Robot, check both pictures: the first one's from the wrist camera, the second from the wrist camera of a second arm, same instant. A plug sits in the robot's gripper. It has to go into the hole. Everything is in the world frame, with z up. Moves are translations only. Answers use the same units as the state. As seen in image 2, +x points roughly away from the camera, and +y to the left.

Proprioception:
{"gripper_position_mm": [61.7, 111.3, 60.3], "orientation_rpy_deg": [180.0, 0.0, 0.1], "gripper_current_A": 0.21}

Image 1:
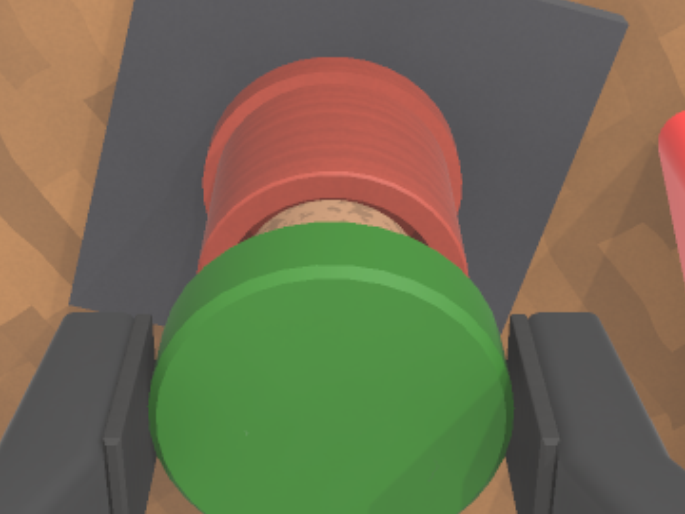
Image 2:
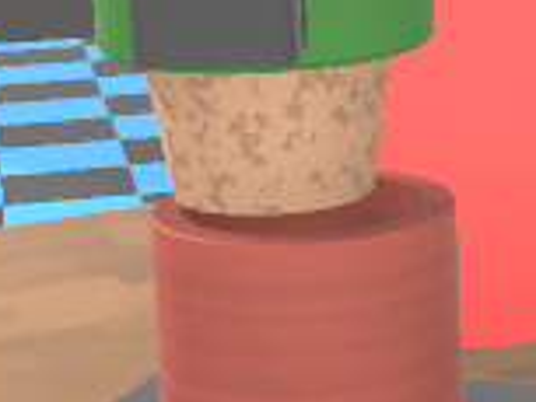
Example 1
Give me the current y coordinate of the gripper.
111.3
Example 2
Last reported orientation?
[180.0, 0.0, 0.1]
